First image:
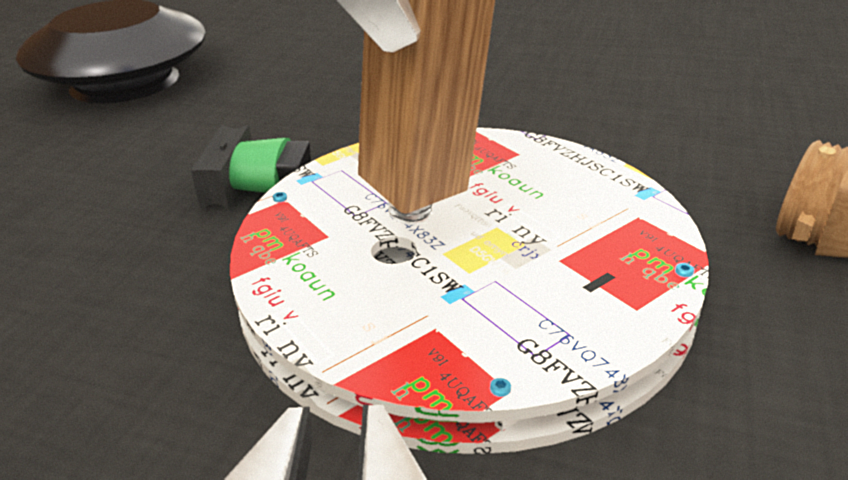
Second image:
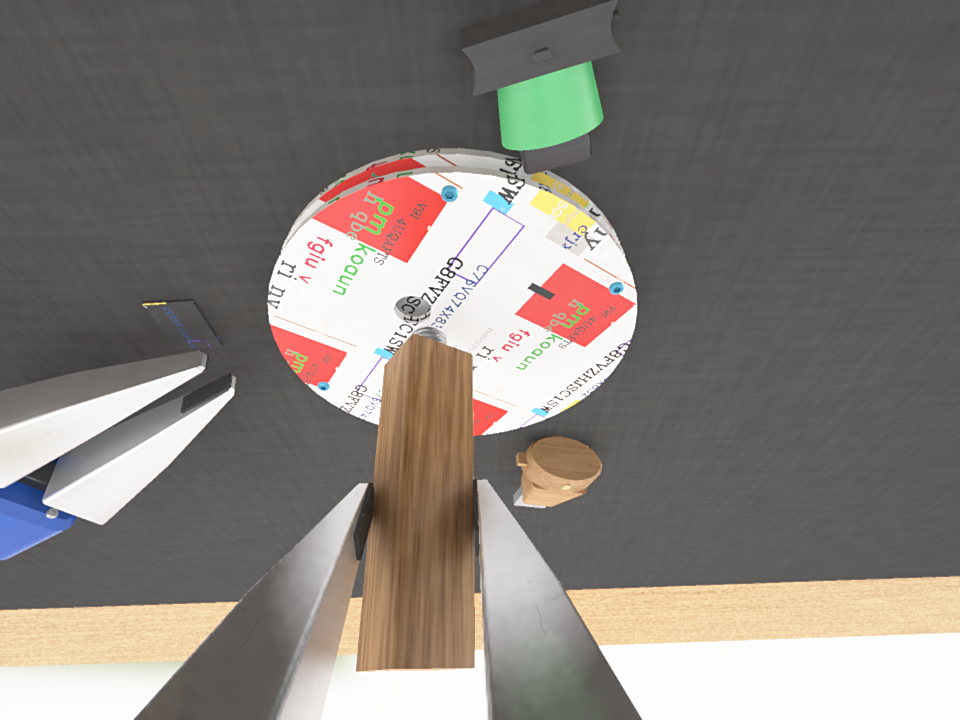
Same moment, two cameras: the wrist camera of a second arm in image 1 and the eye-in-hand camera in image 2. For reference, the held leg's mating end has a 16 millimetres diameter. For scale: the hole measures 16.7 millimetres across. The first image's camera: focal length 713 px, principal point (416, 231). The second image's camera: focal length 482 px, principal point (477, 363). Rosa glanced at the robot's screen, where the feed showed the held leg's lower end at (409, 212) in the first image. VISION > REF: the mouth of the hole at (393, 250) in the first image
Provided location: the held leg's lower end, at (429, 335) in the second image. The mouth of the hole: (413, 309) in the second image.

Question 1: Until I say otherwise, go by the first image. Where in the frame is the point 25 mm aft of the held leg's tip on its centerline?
(415, 151)
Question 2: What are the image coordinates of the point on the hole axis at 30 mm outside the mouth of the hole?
(389, 177)
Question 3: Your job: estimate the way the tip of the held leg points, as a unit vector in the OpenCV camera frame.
[-0.08, 0.79, 0.61]
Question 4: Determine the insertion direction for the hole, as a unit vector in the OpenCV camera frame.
[0.03, 0.82, 0.57]
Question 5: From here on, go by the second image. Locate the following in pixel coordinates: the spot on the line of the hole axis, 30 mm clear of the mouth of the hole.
(408, 360)
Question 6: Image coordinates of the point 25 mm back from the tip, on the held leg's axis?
(426, 384)
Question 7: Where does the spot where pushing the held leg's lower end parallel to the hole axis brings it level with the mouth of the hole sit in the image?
(430, 315)
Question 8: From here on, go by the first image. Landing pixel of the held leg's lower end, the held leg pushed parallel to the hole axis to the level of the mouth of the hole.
(410, 240)
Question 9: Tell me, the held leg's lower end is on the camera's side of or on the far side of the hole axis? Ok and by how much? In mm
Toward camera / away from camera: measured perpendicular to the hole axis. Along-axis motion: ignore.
5 mm to the far side
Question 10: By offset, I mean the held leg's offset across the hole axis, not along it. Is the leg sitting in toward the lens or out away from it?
out
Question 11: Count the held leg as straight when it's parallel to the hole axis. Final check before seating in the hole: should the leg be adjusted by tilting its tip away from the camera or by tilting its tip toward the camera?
It should be adjusted by tilting its tip 3° toward the camera.
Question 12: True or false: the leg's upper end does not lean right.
false
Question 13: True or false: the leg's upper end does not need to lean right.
true
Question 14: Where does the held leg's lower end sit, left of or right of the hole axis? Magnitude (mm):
6 mm right
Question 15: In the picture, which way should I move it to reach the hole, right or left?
left
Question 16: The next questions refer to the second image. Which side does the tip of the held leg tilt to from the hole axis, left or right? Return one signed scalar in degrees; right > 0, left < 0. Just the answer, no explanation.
-1
